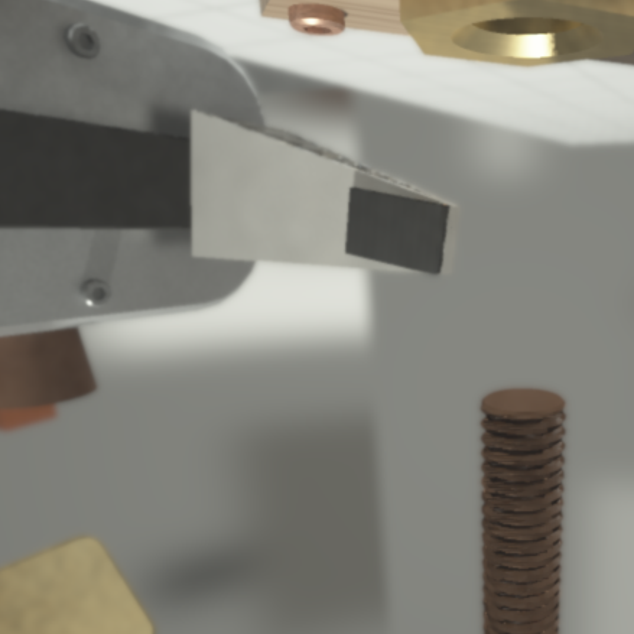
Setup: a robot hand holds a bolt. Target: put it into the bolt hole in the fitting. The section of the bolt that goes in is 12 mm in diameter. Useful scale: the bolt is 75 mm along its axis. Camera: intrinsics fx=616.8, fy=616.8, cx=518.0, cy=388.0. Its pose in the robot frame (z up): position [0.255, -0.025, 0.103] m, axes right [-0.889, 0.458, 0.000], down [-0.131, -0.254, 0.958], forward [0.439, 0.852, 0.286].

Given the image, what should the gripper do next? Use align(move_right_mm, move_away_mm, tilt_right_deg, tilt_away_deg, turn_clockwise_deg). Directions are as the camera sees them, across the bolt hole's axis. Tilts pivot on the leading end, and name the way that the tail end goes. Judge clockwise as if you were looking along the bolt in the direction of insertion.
align(0.3, -0.1, 0, 0, 0)
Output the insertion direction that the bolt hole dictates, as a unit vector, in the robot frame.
[0.00, 0.00, -1.00]
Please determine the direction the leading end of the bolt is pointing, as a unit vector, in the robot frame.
[-0.01, 0.00, -1.00]
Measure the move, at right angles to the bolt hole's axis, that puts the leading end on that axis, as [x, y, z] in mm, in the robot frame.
[-0.4, 0.0, 0.0]
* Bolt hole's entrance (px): [527, 39]
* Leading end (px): [523, 398]
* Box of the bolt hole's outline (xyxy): [468, 23, 586, 53]
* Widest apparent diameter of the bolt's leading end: 85 px
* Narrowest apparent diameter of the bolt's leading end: 26 px
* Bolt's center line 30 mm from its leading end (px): [521, 591]
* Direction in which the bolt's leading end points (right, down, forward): [0.01, -0.96, -0.29]
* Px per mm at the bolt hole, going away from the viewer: 2.2
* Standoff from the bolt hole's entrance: 43 mm
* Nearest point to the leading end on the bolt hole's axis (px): [525, 399]
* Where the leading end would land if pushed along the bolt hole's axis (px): [524, 39]
